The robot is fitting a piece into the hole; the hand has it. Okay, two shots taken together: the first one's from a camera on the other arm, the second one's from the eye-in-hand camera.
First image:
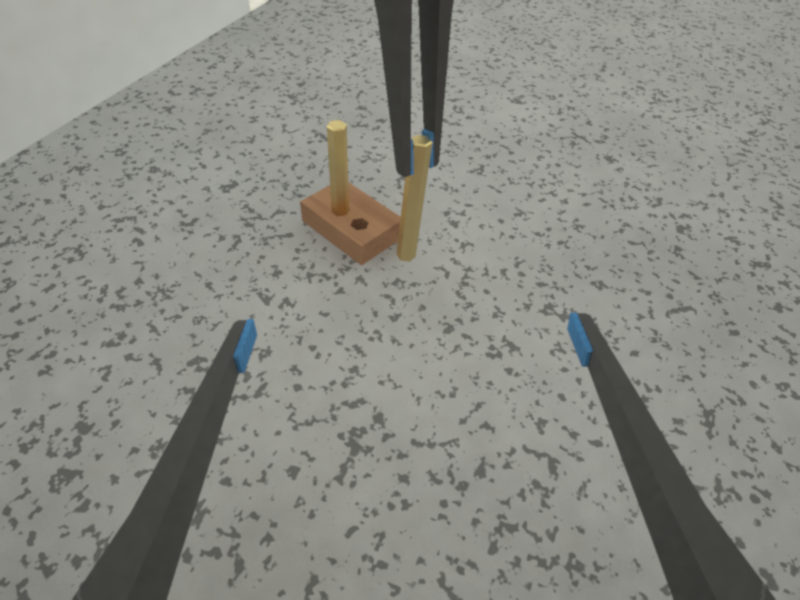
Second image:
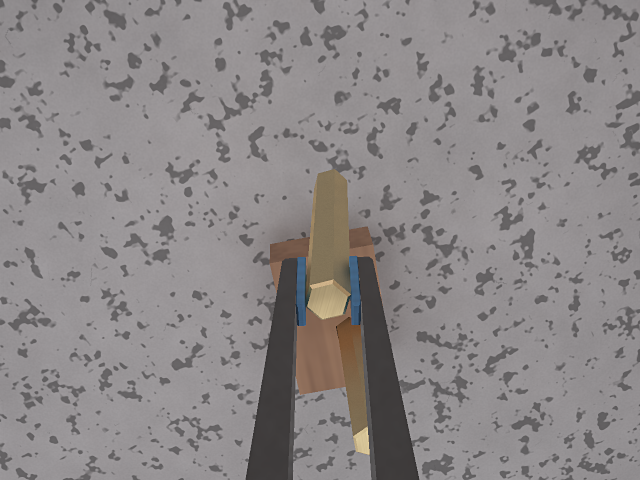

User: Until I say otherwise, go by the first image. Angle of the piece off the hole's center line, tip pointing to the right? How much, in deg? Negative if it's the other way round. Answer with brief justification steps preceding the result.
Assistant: Tip at (405,256)
50 mm back along its center line: (417,166)
If it were straight, that would be at (412,170)
The difference has a component of 5.0 px to the right
At about 2.38 px/mm, that's 5.0 / 2.38 = 2.1 mm
Its back end leans asin(2.1 / 50) = 2° that way, so its tip points to the left
=> -2
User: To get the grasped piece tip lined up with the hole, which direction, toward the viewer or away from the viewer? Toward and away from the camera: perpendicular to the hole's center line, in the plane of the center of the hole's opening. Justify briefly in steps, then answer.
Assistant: The first image: tip at (405,256), hole at (359,224)
The second image: tip at (330,183), hole at (343,289)
Let g be the gap along the axis, d the offset away from the first image's camera, and s the offset to the right in the first image
s ≈ 23.8 mm
In the first image it looks -15.7 mm out along the axis: 0.75 g + 0.66 d - 0.04 s = -15.7
In the second image it looks 1.7 mm across the axis (right is positive): -0.72 d - 0.69 s = 1.7
Solving: g = 2.5 mm, d = -25.2 mm
=> away
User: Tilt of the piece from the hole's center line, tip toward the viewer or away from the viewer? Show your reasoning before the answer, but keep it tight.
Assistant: If it were straight, the piece would be seen about 46° from end-on
It's seen about 50° from end-on
Its back end leans 50 - 46 = 4° away from the viewer, so its tip points toward the viewer
=> toward
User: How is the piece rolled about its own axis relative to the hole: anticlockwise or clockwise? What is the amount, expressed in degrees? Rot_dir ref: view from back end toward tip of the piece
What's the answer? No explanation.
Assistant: clockwise, 23°
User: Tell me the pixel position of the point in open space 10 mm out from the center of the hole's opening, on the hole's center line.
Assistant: (359,209)
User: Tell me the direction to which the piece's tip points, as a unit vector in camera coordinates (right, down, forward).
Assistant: [-0.09, 0.71, 0.70]
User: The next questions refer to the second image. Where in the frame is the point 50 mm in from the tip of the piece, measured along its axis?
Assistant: (328,271)
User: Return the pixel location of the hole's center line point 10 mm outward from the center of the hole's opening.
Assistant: (346,306)
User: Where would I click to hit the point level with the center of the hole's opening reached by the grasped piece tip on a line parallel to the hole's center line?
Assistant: (329,181)
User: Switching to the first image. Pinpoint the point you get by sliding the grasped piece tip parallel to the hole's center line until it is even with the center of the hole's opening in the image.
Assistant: (405,259)
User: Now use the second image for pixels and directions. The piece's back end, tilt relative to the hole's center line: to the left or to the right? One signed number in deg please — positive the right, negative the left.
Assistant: -5
